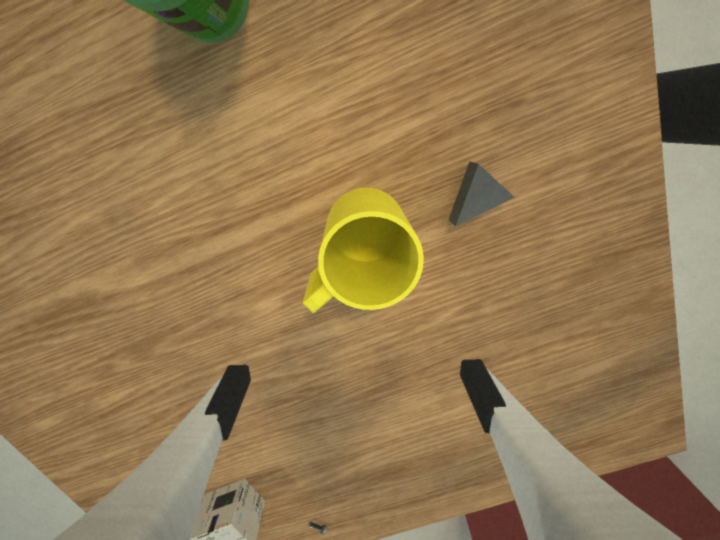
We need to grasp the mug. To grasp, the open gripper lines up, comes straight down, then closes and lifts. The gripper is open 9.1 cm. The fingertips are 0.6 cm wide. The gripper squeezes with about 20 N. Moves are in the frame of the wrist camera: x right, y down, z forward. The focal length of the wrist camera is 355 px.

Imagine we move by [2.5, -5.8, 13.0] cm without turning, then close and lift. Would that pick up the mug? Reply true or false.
false

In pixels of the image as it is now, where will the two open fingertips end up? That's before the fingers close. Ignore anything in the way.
[332, 253] and [445, 251]

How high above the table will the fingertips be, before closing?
6.2 cm
